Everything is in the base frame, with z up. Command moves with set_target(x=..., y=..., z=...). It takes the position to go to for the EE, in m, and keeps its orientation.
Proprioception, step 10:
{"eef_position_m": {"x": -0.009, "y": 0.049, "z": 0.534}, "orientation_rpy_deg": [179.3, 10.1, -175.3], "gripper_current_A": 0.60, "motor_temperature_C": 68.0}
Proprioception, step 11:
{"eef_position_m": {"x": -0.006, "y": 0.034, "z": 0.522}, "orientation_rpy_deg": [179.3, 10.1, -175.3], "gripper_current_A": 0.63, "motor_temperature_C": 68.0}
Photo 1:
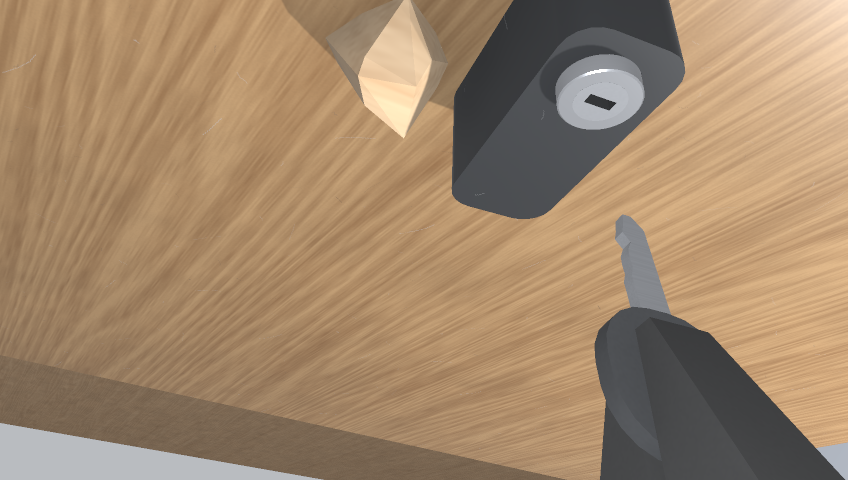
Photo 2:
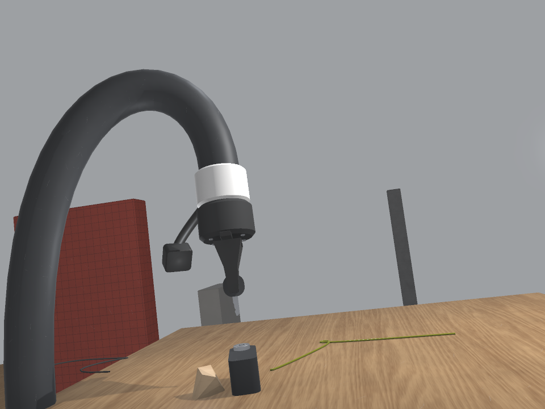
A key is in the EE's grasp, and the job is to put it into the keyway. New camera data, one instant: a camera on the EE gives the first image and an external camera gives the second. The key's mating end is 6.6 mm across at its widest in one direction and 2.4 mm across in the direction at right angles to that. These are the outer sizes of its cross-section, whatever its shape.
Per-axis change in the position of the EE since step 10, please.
{"x": 0.003, "y": -0.015, "z": -0.012}

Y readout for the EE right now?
0.034 m

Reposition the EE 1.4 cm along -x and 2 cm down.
set_target(x=-0.020, y=0.034, z=0.502)
